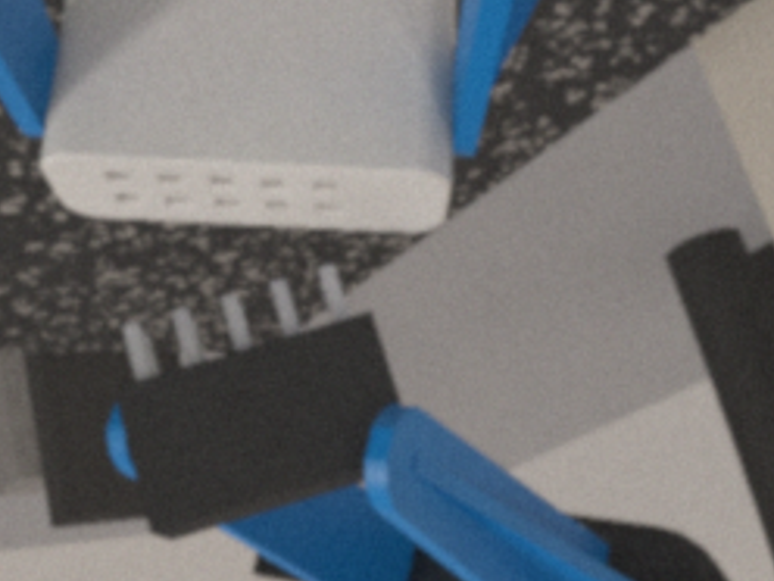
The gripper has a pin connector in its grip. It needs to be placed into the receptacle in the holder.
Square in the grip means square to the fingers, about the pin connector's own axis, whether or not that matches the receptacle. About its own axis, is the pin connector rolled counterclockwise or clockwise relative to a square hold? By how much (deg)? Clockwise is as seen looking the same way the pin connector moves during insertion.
Clockwise, 29°
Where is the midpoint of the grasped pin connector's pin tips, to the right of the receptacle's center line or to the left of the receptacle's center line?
Right
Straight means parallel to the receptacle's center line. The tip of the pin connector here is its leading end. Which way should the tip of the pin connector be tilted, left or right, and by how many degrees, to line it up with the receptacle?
Right, 20 degrees
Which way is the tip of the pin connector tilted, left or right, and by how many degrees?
Left, 20 degrees
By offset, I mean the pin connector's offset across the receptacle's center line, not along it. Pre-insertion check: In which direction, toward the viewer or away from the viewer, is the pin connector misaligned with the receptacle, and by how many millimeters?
Away from the viewer, 10 mm
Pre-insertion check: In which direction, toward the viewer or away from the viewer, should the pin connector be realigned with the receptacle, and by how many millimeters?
Toward the viewer, 10 mm
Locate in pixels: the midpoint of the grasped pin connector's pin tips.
(232, 303)
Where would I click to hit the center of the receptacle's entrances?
(225, 194)
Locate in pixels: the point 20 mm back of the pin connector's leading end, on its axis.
(266, 421)
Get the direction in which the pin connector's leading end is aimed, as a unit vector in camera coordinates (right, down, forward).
[-0.29, -0.93, 0.24]
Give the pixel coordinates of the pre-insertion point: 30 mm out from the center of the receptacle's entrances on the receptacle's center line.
(207, 378)
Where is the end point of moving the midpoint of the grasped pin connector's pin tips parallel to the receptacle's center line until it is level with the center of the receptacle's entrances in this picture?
(239, 221)
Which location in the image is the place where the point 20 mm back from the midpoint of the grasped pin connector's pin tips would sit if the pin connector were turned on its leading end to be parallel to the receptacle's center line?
(221, 424)
